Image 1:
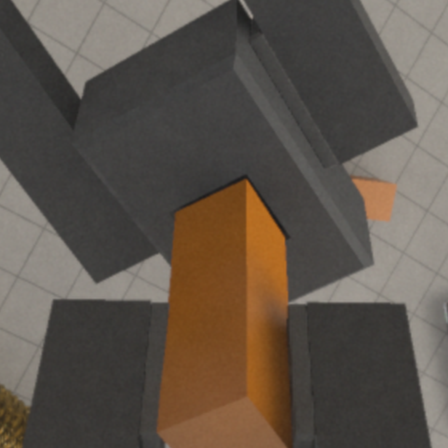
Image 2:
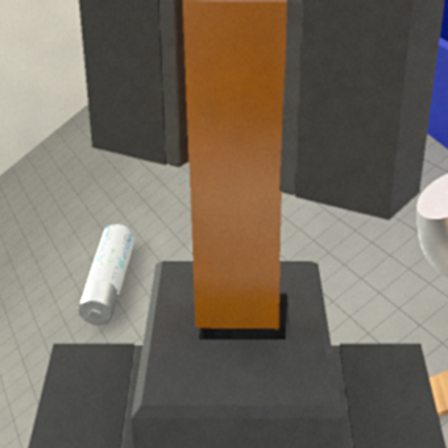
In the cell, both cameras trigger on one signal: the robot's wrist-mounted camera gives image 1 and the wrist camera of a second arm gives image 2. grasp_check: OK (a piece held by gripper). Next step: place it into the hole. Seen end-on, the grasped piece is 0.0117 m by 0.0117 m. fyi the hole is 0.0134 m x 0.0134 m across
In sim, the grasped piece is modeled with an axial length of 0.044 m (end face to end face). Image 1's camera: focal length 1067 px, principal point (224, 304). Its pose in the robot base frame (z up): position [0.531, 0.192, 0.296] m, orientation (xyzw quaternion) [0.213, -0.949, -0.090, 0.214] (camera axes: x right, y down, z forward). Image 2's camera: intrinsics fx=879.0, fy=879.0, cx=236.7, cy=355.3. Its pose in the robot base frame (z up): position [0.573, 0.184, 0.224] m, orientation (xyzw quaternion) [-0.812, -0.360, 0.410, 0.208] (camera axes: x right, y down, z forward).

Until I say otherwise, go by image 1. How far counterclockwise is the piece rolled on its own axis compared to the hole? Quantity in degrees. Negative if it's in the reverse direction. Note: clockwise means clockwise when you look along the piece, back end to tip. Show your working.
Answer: Across its tip, its midline runs from (196, 241) to (265, 209)
Matched to the hole, that would run from (196, 241) to (265, 208)
So it's rolled about 2° clockwise
Answer: -2

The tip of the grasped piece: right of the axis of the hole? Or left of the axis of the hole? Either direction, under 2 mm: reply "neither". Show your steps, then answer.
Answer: Tip at (230, 225), hole at (230, 225)
Gap along the axis ≈ 2.7 mm
Pushed straight in, it lands at (230, 214)
Its miss has a component of 0.2 px right
Scale that way ≈ 6.71 px/mm
Offset = 0.2 / 6.71 = 0.0 mm
Answer: neither

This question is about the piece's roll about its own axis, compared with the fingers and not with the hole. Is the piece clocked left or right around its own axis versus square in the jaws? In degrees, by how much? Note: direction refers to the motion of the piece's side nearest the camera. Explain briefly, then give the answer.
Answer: Across its tip, its midline runs from (196, 241) to (265, 209)
Square in the fingers, that would run from (190, 224) to (270, 225)
So it's rolled about 30° left
Answer: 30° left

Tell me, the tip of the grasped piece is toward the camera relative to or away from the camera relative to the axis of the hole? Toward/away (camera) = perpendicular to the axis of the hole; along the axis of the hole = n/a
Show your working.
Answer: Image 1: tip at (230, 225), hole at (230, 225)
Image 2: tip at (237, 306), hole at (244, 315)
Let g be the gap along the axis, d the offset away from image 1's camera, and s the offset to the right in image 1
s ≈ 0.0 mm
In image 1 it looks 0.0 mm out along the axis: 0.58 g + 0.81 d = 0.0
In image 2 it looks 1.4 mm out along the axis: 0.85 g + 0.45 d + 0.27 s = 1.4
Solving: g = 2.7 mm, d = -1.9 mm
Answer: toward
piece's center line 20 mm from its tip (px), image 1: (229, 312)
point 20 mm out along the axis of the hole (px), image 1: (229, 311)
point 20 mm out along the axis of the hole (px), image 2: (245, 191)
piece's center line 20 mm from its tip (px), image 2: (237, 179)
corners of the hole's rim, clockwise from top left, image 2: (201, 293), (287, 293), (291, 340), (198, 340)
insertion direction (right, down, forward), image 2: [0.00, 0.83, 0.56]
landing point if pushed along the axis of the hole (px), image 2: (237, 321)
